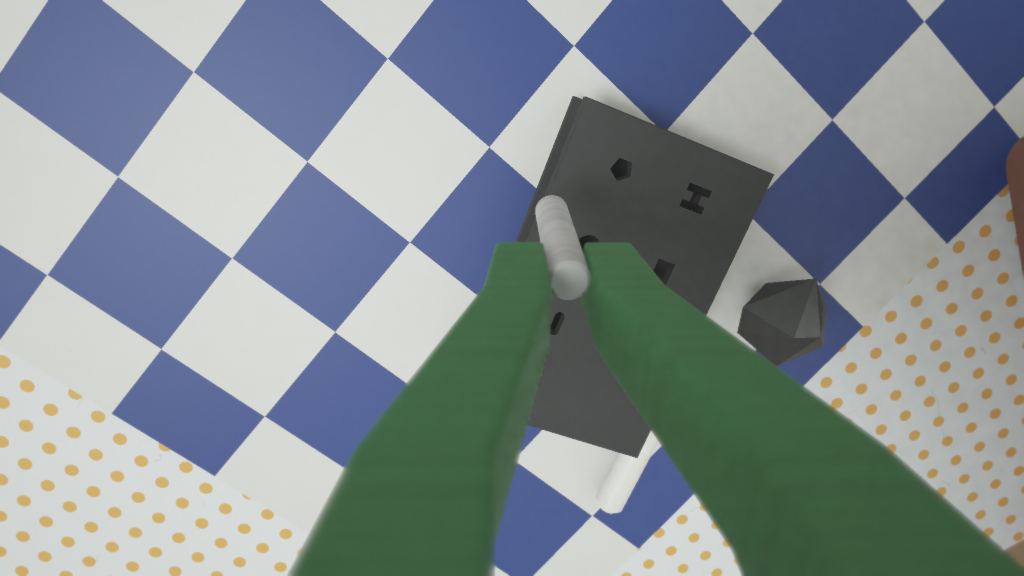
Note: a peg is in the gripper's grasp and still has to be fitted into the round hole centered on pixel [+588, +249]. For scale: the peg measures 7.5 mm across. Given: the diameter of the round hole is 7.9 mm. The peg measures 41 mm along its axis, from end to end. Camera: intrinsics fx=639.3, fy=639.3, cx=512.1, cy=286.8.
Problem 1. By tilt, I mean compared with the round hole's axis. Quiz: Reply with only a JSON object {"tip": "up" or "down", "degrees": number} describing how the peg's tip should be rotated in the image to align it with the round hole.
{"tip": "down", "degrees": 8}

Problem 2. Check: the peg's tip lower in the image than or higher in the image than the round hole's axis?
Higher

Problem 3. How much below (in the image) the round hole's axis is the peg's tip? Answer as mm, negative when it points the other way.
-15.5

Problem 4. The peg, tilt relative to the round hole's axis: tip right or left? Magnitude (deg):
Right, 4 degrees
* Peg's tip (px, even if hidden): (551, 210)
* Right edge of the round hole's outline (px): (602, 248)
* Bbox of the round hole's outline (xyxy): [574, 235, 602, 262]
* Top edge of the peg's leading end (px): (551, 197)
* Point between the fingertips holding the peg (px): (562, 272)
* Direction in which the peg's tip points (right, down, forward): [-0.02, -0.41, 0.91]
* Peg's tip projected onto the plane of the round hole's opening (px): (537, 194)
